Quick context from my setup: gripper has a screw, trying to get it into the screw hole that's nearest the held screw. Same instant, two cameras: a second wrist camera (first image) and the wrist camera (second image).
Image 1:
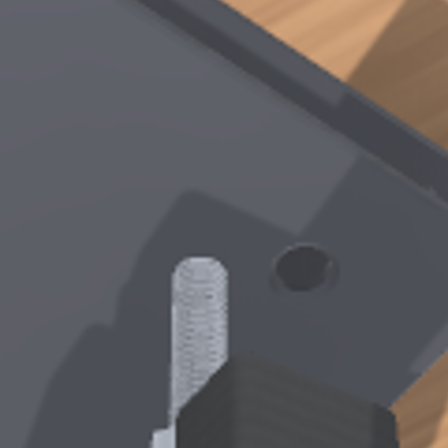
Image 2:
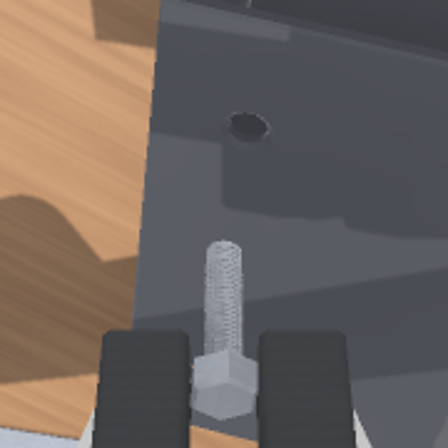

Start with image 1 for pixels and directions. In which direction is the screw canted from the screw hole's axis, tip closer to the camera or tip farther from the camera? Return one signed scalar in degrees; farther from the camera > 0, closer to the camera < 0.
-10

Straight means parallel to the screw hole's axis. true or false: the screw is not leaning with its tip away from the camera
true
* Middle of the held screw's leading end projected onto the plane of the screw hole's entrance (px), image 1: (191, 213)
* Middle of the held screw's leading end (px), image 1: (200, 274)
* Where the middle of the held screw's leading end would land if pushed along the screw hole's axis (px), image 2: (239, 200)
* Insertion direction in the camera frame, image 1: [-0.10, -0.51, 0.85]
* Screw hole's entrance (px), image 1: (304, 274)

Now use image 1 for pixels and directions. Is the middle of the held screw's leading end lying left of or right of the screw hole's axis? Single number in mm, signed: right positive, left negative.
-7.7

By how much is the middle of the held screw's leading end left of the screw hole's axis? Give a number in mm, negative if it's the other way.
7.7
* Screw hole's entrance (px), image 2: (246, 132)
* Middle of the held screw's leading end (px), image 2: (223, 251)

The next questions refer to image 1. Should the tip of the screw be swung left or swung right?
It should be swung left.
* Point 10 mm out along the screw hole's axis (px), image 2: (227, 195)

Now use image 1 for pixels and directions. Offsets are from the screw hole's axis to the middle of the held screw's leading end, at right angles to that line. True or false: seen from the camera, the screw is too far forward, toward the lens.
True

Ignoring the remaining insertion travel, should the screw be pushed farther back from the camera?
Yes.
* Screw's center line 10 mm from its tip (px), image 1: (199, 381)
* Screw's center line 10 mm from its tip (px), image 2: (223, 323)
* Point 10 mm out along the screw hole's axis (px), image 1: (323, 351)

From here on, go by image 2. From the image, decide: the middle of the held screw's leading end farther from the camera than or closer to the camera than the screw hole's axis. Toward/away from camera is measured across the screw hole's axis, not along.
Farther

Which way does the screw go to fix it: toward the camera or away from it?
Toward the camera, 10.8 mm.
